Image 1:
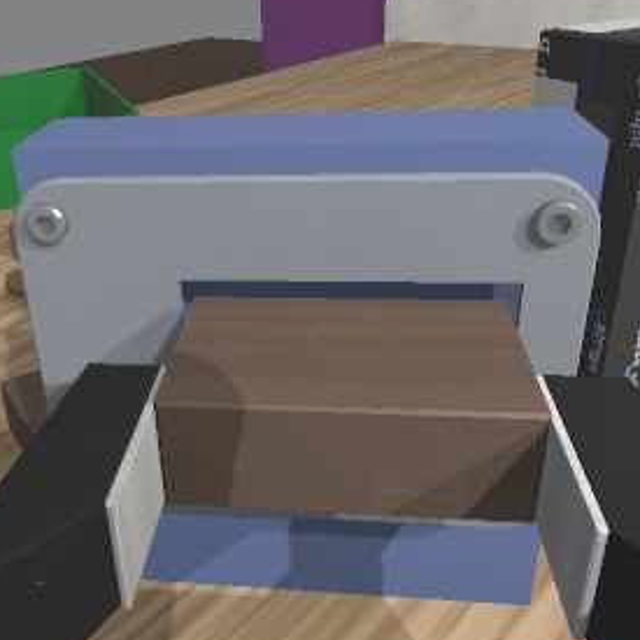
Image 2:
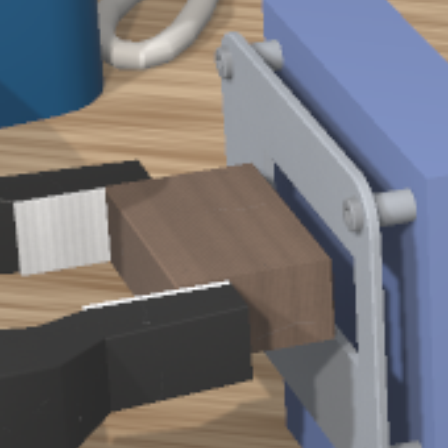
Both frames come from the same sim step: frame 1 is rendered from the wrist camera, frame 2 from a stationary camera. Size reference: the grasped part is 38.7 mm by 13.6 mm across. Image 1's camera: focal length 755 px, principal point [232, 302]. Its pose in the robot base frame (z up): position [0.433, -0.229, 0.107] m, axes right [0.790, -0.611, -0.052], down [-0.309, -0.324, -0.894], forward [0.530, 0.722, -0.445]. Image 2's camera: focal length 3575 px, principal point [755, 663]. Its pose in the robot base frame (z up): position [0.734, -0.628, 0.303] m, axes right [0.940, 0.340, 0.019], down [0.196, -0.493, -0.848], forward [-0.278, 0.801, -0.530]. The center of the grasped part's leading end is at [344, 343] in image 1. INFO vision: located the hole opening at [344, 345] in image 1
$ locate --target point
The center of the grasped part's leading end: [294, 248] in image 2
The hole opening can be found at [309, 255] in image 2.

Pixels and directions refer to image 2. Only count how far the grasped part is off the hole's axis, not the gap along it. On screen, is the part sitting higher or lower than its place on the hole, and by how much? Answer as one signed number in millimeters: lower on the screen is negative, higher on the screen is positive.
+1.5 mm
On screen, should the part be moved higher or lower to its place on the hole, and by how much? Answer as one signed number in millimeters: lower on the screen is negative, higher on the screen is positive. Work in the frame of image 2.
-1.5 mm
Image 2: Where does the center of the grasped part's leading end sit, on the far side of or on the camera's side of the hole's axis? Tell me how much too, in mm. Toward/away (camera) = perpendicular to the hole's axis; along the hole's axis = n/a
camera's side, 0.8 mm
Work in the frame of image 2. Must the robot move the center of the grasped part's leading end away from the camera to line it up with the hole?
yes
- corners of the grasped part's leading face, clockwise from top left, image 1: [198, 298], [500, 302], [489, 389], [205, 381]
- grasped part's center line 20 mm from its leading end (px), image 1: [344, 436]
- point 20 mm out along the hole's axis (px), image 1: [344, 435]
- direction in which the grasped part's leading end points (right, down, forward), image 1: [0.13, -0.45, 0.88]
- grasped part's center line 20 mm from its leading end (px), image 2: [172, 269]
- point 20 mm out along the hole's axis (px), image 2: [188, 276]
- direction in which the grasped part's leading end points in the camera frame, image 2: [0.91, -0.21, 0.36]
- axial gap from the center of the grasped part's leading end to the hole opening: 2.5 mm
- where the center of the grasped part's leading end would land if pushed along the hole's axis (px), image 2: [309, 245]
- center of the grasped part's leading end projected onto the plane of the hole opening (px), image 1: [344, 334]
